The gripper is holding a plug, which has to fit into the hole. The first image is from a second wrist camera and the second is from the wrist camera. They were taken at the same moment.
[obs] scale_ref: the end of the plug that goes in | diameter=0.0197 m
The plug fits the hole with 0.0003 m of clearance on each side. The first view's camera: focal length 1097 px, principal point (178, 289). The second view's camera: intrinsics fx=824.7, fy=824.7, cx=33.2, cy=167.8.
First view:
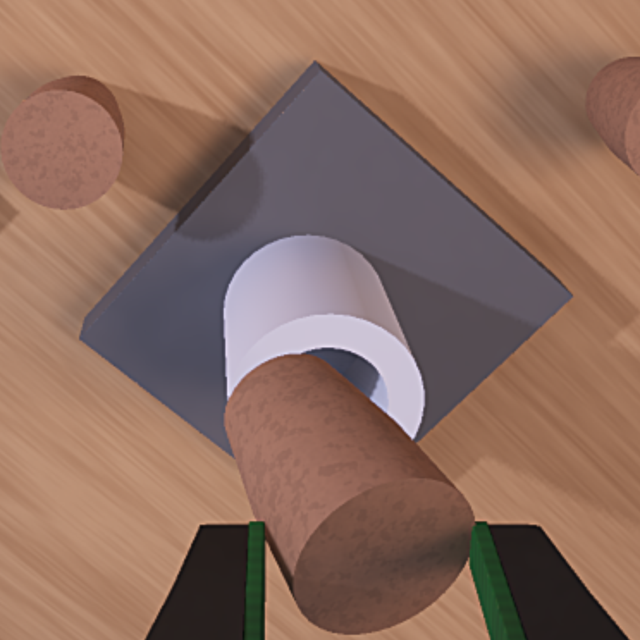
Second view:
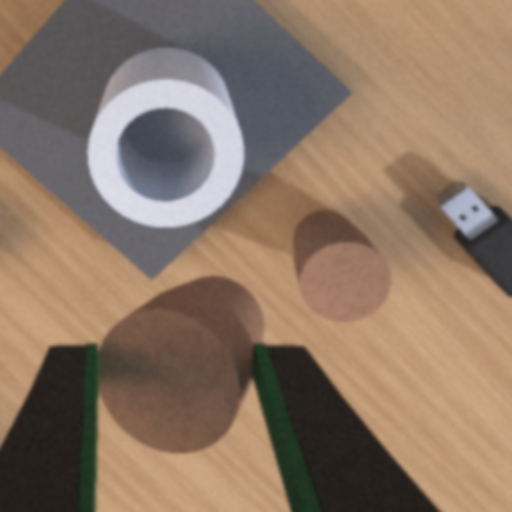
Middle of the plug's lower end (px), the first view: (283, 407)
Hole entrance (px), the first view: (325, 404)
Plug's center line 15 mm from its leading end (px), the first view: (332, 480)
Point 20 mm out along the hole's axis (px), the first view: (340, 467)
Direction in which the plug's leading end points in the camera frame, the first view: [-0.29, -0.47, 0.83]
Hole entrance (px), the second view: (164, 155)
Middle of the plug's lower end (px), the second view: (217, 321)
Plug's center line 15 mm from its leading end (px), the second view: (192, 350)
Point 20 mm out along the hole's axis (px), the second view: (164, 186)
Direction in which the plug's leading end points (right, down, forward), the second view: [0.45, -0.14, 0.88]
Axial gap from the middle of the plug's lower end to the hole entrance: 36 mm
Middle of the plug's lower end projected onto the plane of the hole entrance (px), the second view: (207, 239)
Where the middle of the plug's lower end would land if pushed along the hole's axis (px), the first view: (267, 300)
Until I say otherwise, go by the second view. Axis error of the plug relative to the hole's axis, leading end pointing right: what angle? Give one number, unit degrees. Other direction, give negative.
17
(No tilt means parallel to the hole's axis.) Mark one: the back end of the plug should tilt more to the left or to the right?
right
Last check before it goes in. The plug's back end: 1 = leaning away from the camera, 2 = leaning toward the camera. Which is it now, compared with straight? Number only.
2
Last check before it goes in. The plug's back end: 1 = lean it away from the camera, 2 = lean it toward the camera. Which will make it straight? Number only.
1
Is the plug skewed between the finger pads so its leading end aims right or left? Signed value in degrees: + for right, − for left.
21
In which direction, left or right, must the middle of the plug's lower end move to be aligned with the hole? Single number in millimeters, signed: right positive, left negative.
-8
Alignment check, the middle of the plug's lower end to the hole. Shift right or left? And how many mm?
8 mm left
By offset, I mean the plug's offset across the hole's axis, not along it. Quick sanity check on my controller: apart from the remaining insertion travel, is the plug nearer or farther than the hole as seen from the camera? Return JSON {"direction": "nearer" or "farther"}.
{"direction": "farther"}
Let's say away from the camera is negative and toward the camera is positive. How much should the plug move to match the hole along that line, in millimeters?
+19 mm
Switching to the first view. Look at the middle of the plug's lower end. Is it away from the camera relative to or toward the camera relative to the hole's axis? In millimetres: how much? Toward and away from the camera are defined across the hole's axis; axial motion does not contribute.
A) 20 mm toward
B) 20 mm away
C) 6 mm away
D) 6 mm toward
A
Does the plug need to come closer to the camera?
No.
